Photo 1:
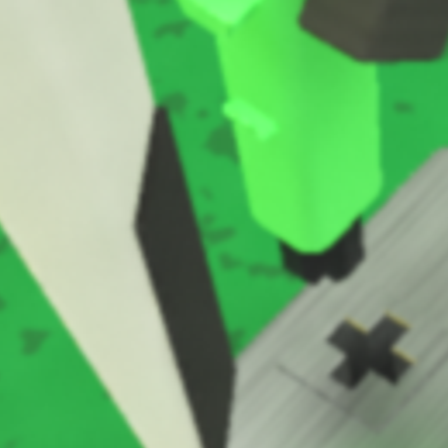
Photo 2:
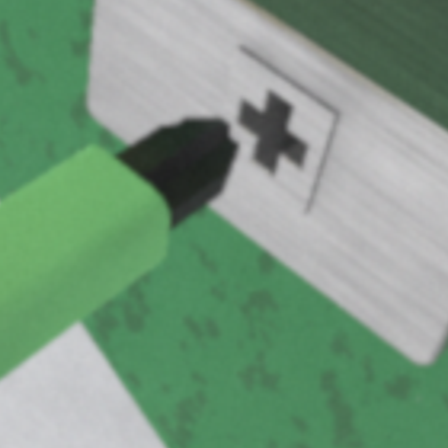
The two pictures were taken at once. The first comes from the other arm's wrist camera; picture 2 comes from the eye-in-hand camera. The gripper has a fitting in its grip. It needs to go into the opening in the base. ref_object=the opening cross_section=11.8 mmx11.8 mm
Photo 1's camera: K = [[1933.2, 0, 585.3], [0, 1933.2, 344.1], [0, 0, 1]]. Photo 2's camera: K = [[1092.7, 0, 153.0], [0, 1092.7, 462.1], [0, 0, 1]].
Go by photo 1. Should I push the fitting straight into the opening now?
Not yet. Swing the fitting's tail end 3° left and 4° farther from the camera, pivoting on its tip. Shift the fitting 3.3 mm right and 5.4 mm closer to the camera. Then guide it straight in.

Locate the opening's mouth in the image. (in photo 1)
(368, 350)

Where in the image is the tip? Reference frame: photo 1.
(324, 269)

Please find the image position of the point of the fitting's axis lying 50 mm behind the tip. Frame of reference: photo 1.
(295, 20)

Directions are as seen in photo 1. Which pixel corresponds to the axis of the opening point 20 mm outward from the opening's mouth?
(351, 262)

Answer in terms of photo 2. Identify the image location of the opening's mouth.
(270, 134)

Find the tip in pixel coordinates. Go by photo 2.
(224, 136)

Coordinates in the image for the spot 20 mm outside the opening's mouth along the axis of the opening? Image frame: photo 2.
(168, 198)

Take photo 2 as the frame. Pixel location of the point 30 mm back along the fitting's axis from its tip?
(42, 260)

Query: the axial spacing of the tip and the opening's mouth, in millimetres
12.1 mm

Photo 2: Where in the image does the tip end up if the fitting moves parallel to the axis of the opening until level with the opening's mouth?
(286, 99)

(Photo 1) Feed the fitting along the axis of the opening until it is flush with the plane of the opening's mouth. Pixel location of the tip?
(336, 321)

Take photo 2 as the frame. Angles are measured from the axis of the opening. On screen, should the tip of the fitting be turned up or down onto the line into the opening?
down

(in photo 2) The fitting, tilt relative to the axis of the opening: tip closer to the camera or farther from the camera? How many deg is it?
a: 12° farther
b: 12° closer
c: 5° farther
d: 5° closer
d
